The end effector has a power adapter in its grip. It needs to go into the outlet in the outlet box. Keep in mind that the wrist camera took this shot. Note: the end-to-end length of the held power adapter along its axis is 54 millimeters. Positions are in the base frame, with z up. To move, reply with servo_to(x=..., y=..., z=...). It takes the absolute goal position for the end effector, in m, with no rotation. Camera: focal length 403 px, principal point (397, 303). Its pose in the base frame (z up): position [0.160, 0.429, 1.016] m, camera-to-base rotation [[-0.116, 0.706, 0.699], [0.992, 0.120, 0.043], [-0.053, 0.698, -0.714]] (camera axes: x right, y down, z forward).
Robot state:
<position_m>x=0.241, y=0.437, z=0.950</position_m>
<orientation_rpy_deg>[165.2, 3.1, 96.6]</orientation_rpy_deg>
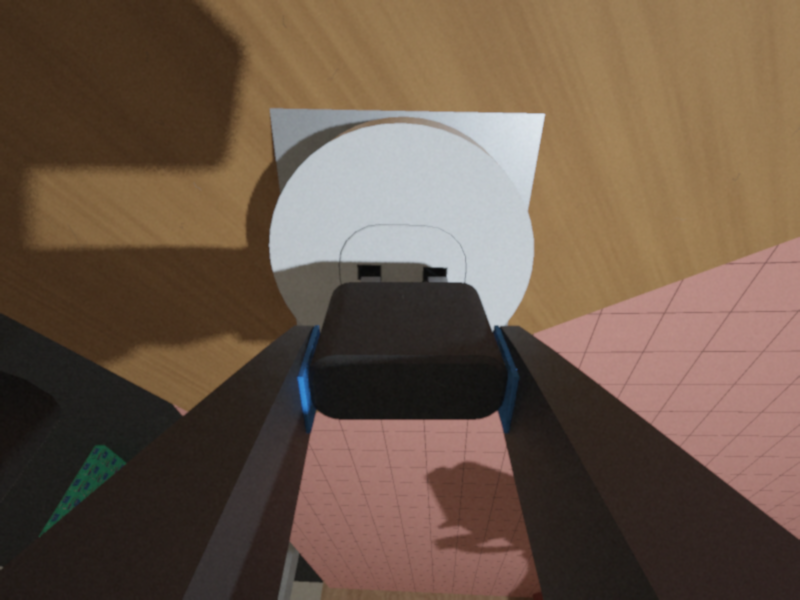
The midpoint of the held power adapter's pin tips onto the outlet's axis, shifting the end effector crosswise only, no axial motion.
servo_to(x=0.239, y=0.436, z=0.950)
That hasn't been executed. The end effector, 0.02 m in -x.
servo_to(x=0.221, y=0.437, z=0.950)
